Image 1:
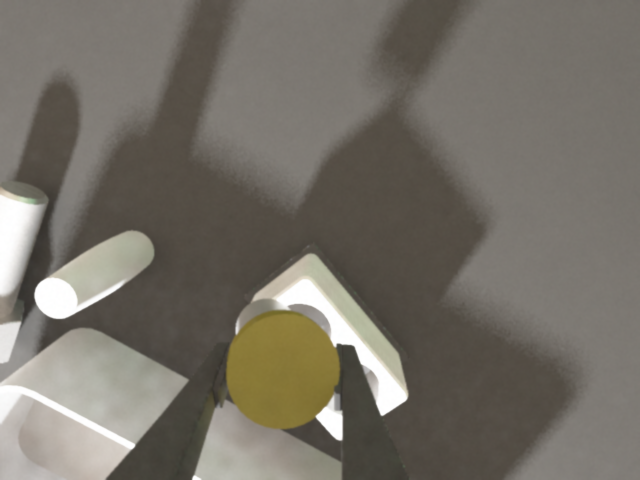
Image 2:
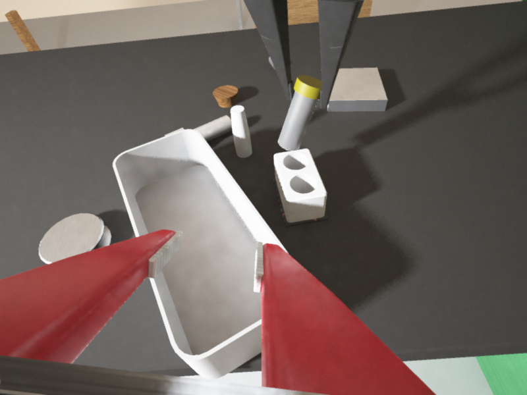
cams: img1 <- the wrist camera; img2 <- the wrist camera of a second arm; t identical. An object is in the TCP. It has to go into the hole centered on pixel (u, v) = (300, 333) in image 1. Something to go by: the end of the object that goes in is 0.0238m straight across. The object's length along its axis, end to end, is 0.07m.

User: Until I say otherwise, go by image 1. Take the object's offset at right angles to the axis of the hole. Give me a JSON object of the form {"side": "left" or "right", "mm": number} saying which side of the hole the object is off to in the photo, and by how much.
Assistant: {"side": "left", "mm": 14.1}
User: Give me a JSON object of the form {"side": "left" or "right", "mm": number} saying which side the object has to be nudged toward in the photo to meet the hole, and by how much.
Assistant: {"side": "right", "mm": 14.1}
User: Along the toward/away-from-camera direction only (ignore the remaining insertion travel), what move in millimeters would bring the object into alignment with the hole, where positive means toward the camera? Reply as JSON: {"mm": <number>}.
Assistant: {"mm": -4.0}
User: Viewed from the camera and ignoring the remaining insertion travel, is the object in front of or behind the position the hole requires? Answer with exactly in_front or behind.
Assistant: in_front
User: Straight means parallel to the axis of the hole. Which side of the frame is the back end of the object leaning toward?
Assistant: Right
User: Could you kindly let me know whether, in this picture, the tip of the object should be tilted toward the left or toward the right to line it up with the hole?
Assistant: The tip should be tilted toward the right.
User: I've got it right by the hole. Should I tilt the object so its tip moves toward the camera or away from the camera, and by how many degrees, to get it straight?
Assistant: Tip toward the camera, 19°
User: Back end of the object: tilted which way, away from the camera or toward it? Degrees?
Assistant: Toward the camera, 19°
